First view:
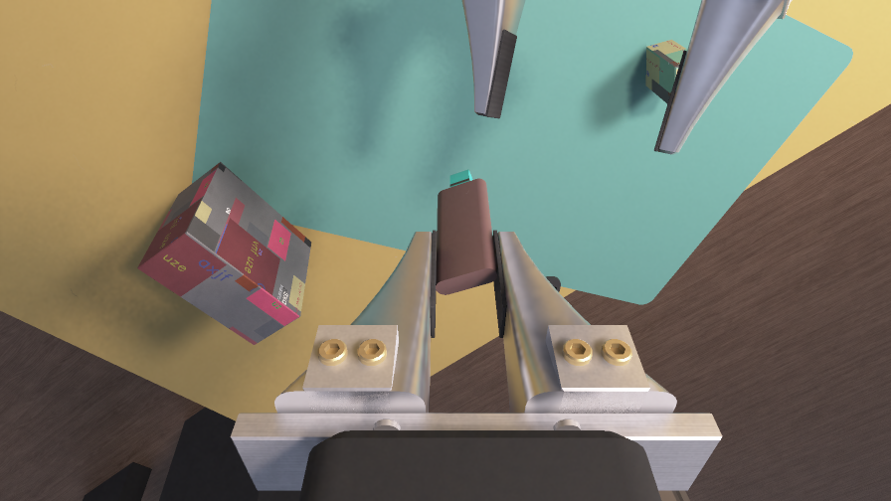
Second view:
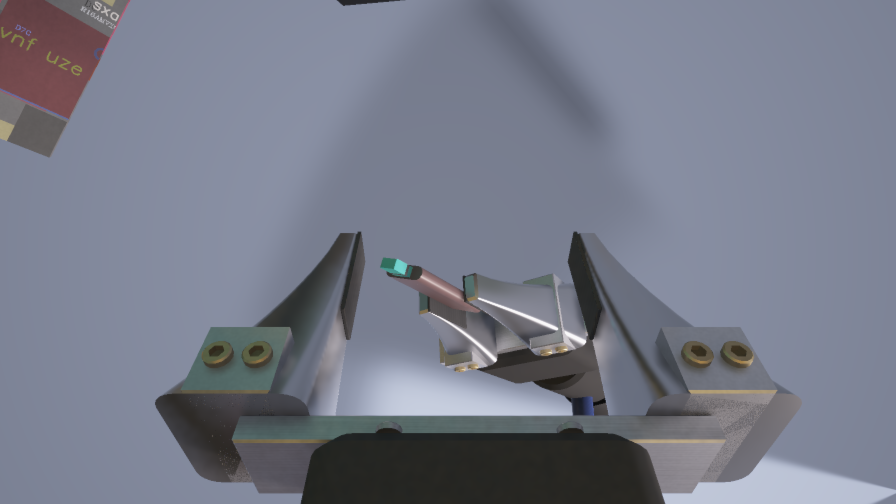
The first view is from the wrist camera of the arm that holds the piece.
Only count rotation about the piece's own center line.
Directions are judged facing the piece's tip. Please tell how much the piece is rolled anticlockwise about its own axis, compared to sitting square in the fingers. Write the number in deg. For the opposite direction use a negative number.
-22
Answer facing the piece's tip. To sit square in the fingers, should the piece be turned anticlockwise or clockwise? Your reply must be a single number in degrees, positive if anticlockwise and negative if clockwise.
22
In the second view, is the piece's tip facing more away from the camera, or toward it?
toward
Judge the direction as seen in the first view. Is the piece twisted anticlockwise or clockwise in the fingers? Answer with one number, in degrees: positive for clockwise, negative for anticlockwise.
-22
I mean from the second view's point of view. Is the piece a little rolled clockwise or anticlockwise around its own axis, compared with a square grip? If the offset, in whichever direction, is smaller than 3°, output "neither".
clockwise
